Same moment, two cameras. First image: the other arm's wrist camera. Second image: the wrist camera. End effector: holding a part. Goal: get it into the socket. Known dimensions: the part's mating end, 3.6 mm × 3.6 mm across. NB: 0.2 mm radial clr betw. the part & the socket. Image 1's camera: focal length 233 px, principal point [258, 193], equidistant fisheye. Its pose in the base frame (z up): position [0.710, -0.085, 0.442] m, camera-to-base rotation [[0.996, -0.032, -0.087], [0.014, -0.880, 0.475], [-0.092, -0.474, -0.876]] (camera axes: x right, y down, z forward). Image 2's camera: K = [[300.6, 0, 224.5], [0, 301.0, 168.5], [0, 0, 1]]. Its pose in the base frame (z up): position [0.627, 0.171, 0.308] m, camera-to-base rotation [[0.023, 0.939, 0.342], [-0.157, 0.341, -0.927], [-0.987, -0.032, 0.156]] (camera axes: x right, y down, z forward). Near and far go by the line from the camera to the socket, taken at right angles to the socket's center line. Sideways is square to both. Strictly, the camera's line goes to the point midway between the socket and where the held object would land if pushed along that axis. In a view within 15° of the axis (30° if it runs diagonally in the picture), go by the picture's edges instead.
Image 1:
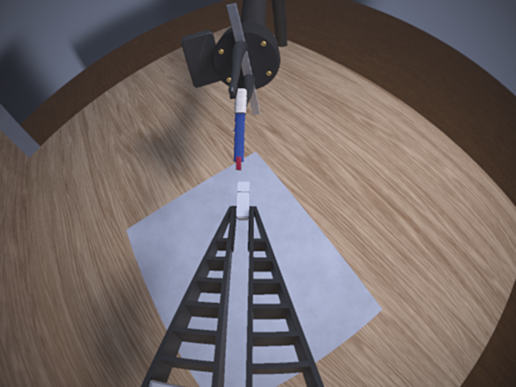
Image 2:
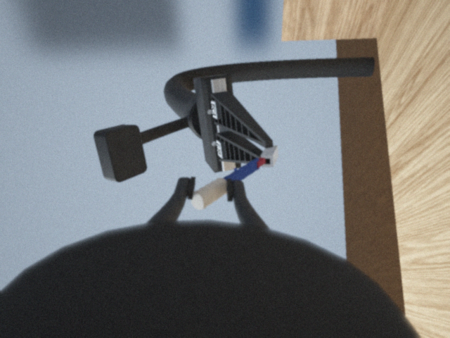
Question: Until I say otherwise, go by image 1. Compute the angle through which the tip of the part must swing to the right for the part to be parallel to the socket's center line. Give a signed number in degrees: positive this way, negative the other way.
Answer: -1
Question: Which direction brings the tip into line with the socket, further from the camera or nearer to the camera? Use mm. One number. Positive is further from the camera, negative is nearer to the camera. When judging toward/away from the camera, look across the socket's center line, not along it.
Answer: 0
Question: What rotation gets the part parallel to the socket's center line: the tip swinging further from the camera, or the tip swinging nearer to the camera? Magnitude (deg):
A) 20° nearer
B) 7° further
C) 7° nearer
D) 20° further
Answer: A
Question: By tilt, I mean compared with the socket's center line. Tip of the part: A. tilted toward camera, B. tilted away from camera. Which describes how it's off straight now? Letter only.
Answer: B
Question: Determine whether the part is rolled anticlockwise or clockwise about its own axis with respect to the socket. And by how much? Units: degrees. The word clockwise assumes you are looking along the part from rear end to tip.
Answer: Can't tell exactly from this view: somewhere between 20° clockwise and 21° anticlockwise. A closer look or another angle would help.
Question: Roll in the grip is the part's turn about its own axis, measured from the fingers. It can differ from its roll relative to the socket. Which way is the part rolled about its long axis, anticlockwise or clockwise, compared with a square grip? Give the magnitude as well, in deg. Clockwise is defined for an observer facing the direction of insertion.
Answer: Hard to tell from this view: somewhere between 1° anticlockwise and 42° anticlockwise. A closer look or another angle would help.
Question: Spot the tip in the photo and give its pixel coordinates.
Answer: [238, 170]
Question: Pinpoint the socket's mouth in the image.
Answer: [243, 183]
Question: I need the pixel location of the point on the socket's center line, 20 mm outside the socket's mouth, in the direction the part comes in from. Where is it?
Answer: [244, 157]
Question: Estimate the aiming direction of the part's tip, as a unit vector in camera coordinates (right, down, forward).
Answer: [-0.01, 1.00, -0.02]
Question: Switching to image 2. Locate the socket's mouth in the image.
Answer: [267, 161]
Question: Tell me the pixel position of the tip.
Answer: [262, 160]
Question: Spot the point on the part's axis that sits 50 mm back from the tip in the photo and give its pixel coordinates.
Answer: [209, 193]
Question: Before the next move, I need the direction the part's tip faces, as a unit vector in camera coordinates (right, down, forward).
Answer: [0.59, -0.33, 0.74]
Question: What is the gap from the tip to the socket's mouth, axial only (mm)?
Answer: 10 mm
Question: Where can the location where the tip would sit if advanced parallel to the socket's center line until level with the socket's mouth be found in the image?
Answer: [265, 155]
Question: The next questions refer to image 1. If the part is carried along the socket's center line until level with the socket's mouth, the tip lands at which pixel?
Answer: [237, 183]
